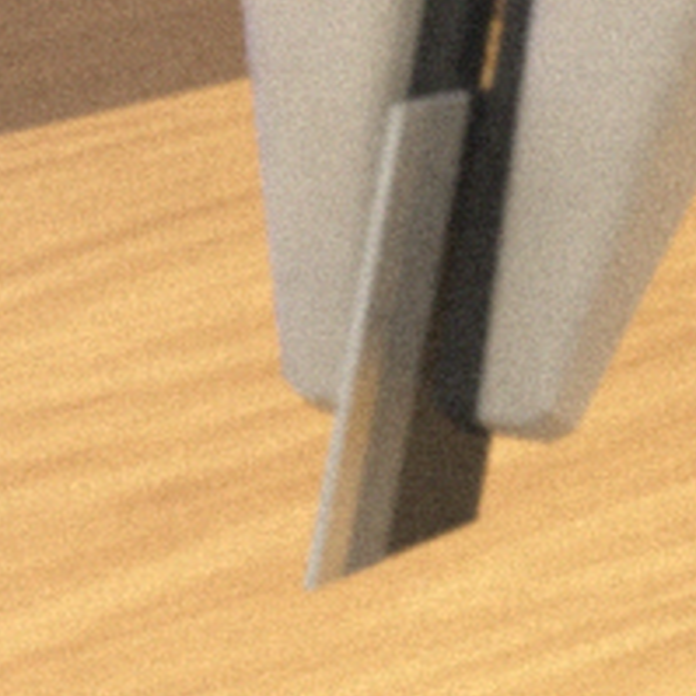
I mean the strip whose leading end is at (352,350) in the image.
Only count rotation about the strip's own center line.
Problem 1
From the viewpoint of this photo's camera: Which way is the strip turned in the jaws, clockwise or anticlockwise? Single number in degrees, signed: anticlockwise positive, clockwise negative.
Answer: -5

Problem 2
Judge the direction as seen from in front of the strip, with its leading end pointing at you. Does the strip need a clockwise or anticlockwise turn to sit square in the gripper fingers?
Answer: Anticlockwise

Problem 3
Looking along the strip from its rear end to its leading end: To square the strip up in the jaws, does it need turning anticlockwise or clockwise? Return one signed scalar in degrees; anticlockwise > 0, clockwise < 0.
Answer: -5
